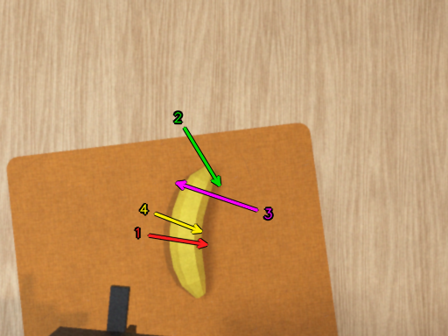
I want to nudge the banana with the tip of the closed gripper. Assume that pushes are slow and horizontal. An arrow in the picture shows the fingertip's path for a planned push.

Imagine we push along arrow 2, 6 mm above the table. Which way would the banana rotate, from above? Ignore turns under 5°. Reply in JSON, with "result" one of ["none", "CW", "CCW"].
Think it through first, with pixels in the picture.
The push goes from [184, 128] to [219, 184].
In the picture, it goes mostly down.
The center of mass is at [190, 230].
The push's line passes right of the center of mass.
Pushing down, right of the center of mass, turns it clockwise.
Answer: {"result": "CW"}
